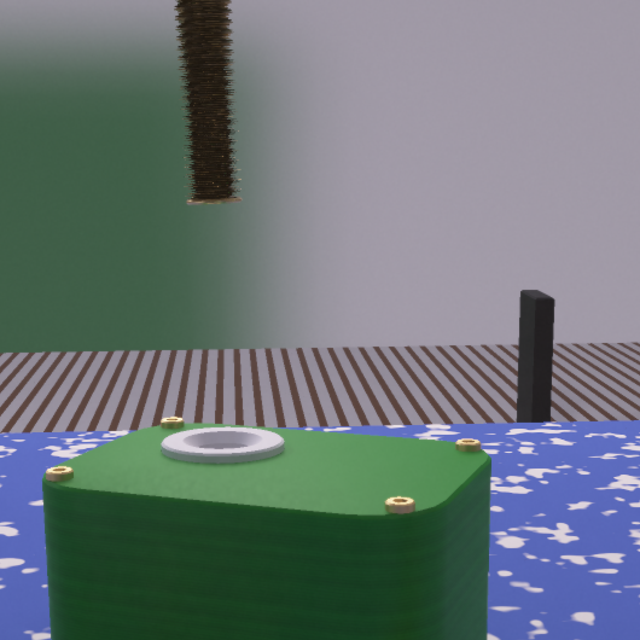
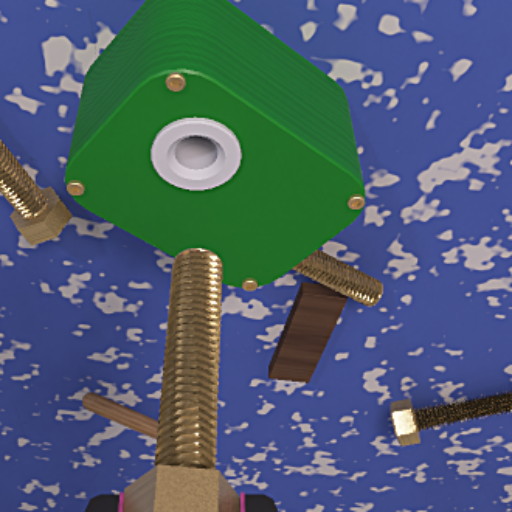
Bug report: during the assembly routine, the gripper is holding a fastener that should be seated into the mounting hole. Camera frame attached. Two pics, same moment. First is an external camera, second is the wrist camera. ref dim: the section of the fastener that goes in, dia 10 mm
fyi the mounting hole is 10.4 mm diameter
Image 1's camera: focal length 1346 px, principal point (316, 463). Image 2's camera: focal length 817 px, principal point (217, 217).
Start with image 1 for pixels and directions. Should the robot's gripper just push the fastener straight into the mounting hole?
No. Shift the fastener 0.5 mm to the right and 6.7 mm toward the viewer. Then slide it straight in.

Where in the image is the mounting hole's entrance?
(222, 439)

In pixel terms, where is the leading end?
(214, 203)

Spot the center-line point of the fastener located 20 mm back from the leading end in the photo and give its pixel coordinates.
(207, 82)

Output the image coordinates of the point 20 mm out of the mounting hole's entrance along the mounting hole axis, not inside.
(220, 325)

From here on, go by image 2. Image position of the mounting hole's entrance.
(196, 157)

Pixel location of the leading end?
(197, 264)

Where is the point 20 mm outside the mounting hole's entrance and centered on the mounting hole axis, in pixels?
(194, 216)

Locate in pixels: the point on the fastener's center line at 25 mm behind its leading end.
(191, 368)

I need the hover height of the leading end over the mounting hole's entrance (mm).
40.3

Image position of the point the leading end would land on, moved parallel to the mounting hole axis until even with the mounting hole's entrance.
(200, 136)

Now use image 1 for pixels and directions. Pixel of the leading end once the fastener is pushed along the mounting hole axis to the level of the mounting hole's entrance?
(219, 431)

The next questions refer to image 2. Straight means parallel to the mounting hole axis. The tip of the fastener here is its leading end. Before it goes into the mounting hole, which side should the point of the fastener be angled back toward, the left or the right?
It should be angled back toward the left.
